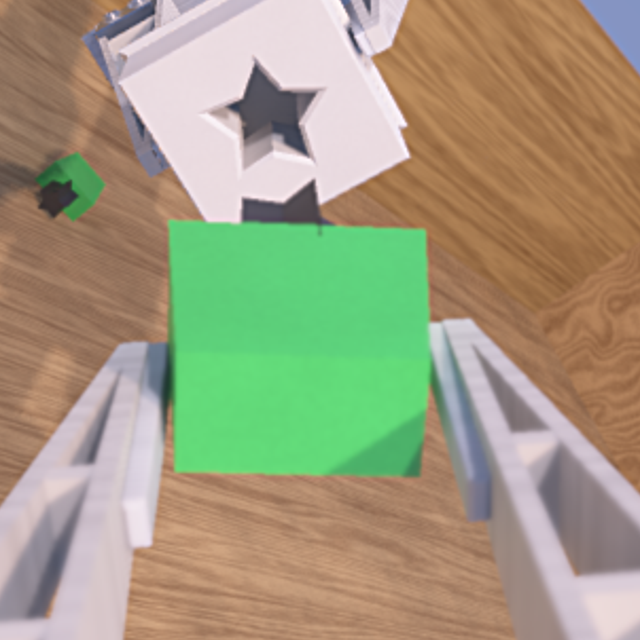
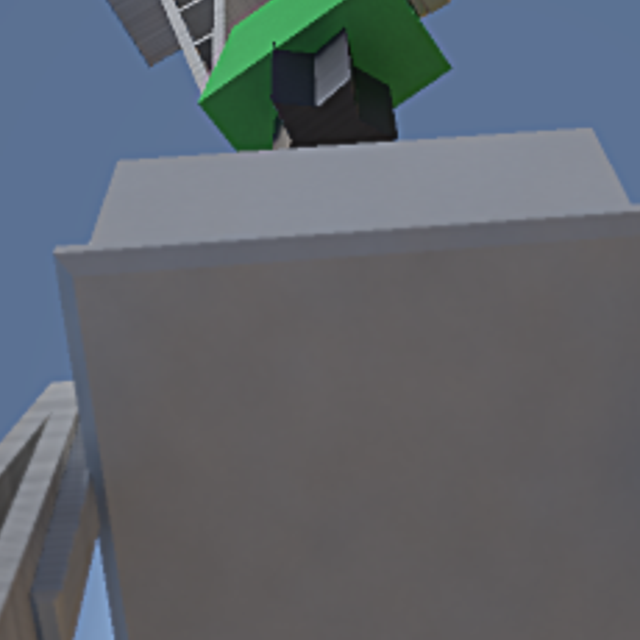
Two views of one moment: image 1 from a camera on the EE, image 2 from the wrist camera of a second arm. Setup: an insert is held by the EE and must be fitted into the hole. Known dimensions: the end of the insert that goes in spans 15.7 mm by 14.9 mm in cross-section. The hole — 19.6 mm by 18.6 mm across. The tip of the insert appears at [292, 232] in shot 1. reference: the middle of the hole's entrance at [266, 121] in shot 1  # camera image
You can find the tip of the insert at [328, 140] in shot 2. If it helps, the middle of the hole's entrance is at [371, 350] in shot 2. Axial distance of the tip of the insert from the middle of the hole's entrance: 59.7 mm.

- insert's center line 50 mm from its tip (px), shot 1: [300, 398]
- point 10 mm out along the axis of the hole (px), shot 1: [267, 137]
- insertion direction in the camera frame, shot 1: [-0.07, -0.40, 0.92]
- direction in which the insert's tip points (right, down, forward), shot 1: [-0.05, -0.36, 0.93]
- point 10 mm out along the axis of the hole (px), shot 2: [368, 303]
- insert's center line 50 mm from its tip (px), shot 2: [321, 22]
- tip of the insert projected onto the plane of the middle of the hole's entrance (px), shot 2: [334, 354]
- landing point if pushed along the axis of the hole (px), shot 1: [282, 113]
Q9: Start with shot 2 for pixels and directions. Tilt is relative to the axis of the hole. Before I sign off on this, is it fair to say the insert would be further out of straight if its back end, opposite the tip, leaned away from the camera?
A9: No
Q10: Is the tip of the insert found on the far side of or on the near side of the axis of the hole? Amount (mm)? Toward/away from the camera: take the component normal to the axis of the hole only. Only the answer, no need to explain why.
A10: far side, 0.2 mm
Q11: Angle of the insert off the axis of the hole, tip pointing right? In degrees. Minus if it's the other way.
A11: +1
